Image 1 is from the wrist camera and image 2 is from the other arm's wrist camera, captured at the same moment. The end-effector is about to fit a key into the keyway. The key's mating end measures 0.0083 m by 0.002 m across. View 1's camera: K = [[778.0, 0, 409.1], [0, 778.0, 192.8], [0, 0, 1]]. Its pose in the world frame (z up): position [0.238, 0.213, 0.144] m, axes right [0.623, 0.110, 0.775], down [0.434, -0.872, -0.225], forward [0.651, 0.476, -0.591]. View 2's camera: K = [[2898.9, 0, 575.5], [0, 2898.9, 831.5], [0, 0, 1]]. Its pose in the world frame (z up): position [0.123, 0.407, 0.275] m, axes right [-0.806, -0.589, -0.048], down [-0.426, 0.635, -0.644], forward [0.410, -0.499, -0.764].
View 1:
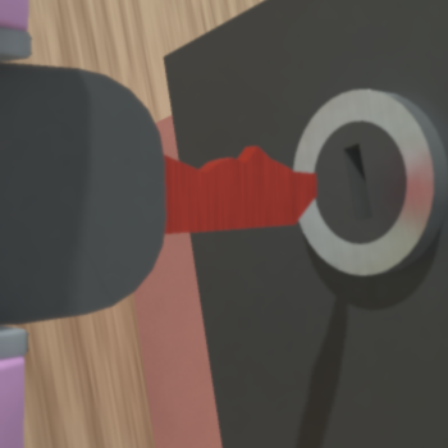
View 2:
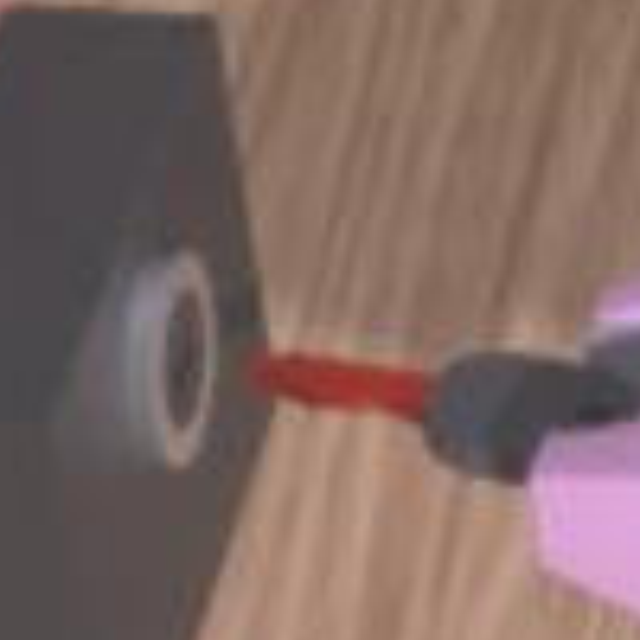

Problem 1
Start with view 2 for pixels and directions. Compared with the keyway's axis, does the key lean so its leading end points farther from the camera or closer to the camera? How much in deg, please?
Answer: closer, 4 deg
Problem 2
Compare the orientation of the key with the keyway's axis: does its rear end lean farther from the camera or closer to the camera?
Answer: farther
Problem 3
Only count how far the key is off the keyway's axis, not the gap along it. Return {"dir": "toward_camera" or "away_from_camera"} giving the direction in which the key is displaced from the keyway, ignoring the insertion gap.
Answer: {"dir": "away_from_camera"}
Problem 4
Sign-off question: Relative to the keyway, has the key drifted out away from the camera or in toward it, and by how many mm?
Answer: Out away from the camera, 0.7 mm
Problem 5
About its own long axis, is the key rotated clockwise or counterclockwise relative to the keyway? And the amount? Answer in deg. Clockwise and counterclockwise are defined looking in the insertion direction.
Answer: clockwise, 13 deg
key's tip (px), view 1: [310, 184]
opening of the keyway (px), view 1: [358, 182]
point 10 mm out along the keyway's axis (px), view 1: [295, 182]
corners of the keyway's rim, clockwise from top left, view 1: [343, 148], [359, 143], [372, 217], [356, 221]
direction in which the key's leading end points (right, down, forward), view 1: [0.69, -0.03, 0.72]
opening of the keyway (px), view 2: [184, 360]
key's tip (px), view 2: [251, 374]
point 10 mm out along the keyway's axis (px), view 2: [282, 367]
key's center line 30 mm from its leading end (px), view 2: [547, 422]
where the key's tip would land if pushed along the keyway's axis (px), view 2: [186, 369]
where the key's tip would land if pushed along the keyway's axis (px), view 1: [351, 184]
